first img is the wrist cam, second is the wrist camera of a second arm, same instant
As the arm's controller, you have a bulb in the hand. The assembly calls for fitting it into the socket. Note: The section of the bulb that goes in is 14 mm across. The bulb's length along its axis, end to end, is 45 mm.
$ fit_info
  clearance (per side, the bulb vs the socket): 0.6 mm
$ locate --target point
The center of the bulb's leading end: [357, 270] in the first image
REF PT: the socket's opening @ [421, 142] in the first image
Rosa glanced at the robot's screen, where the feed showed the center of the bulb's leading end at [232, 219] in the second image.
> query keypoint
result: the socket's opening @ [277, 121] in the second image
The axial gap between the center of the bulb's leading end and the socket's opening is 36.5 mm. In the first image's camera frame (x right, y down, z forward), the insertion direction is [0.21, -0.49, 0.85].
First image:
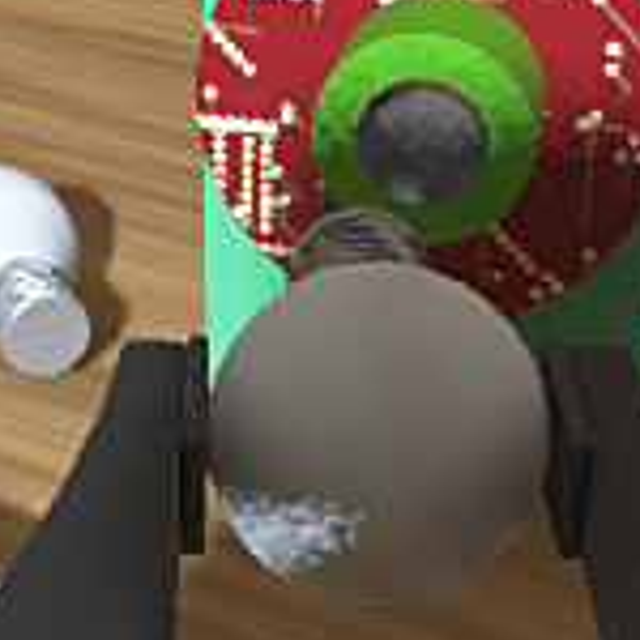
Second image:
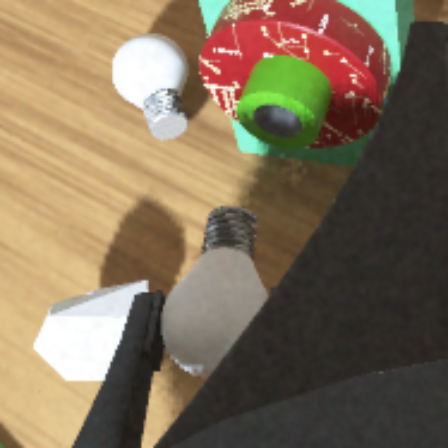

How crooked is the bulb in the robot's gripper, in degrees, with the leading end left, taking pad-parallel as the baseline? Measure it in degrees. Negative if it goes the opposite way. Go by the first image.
0
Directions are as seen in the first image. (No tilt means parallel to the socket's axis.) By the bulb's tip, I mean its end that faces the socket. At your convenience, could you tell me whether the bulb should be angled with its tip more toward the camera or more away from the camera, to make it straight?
Toward
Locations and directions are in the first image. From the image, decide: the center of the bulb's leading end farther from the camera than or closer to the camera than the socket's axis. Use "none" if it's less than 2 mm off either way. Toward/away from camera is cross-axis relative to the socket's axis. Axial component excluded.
none
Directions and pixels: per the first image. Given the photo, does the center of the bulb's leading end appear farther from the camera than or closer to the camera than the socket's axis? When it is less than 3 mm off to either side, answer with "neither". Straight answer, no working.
neither
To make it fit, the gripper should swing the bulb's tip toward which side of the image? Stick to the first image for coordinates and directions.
Right
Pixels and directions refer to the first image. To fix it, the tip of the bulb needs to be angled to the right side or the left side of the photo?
It needs to be angled to the right side.
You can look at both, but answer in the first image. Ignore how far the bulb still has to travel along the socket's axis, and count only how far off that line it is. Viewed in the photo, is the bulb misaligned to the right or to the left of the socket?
Left
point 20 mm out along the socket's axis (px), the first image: [396, 213]
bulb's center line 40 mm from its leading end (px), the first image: [382, 496]
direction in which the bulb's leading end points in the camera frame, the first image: [0.00, -0.49, 0.87]
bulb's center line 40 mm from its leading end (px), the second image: [212, 354]
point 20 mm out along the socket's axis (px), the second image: [257, 174]
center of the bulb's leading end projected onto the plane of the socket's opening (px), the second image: [272, 118]
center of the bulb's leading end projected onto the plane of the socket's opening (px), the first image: [409, 131]
